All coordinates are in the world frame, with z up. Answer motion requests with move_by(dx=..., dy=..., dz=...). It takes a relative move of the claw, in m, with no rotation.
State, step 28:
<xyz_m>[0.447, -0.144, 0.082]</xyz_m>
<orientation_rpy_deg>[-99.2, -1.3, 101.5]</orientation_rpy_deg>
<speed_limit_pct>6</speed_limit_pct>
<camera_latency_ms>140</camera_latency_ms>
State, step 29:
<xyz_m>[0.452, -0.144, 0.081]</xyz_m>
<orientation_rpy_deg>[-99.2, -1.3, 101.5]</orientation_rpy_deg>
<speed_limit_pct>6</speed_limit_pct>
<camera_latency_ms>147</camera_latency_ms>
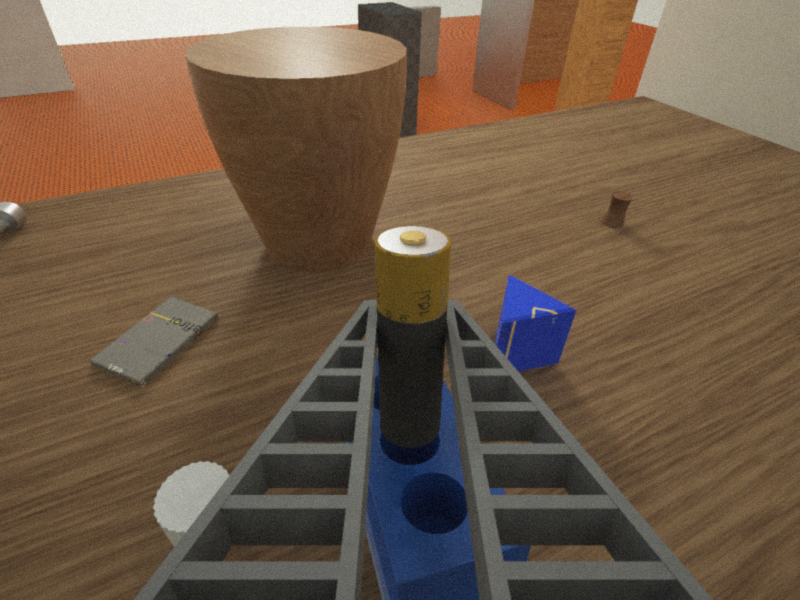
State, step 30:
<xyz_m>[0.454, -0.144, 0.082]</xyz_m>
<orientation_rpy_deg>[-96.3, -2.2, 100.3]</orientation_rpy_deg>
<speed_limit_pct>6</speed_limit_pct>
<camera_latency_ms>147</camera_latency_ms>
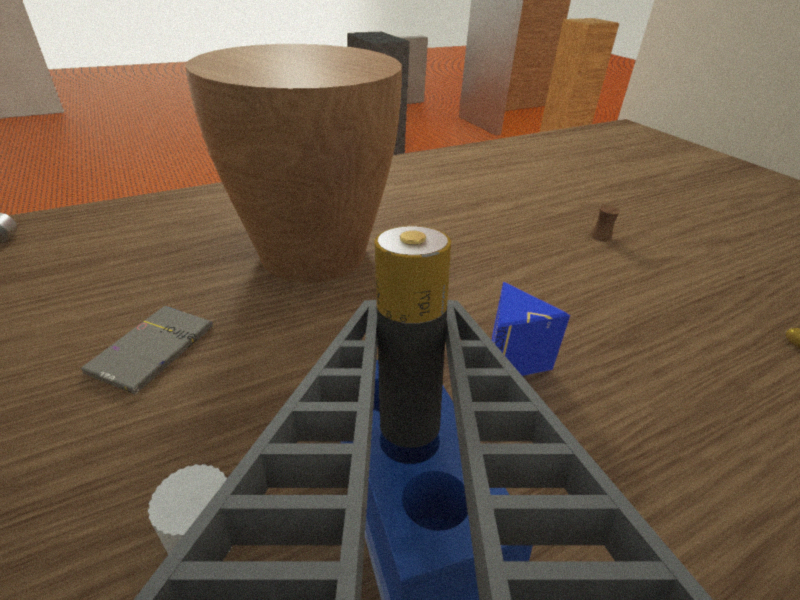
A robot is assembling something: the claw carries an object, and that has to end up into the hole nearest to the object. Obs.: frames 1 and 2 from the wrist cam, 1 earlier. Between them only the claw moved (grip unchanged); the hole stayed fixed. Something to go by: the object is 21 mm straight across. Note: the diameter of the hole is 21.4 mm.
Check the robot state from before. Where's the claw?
[0.454, -0.144, 0.082]

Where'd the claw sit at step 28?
[0.447, -0.144, 0.082]

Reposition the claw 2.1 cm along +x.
move_by(dx=0.021, dy=0.000, dz=0.000)
